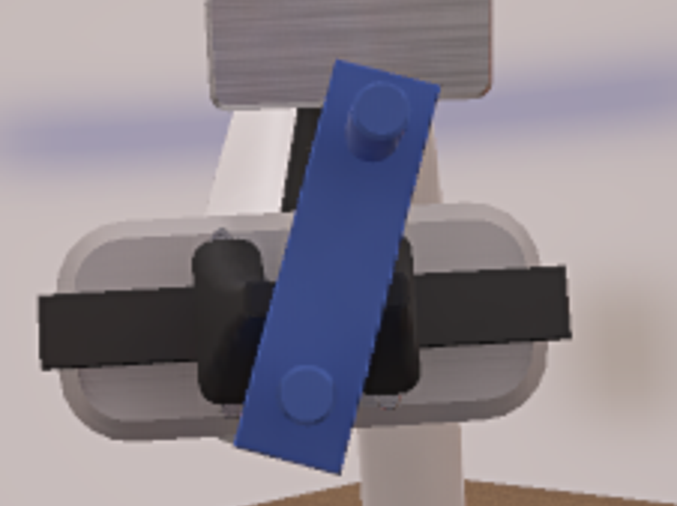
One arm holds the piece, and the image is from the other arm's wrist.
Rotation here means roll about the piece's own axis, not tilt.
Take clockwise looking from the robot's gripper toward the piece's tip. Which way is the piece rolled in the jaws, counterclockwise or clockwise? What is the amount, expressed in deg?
counterclockwise, 18°

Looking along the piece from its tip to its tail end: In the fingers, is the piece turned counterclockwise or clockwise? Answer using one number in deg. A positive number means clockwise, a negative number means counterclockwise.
18

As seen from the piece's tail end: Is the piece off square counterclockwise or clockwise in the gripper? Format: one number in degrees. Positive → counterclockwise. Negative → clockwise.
18
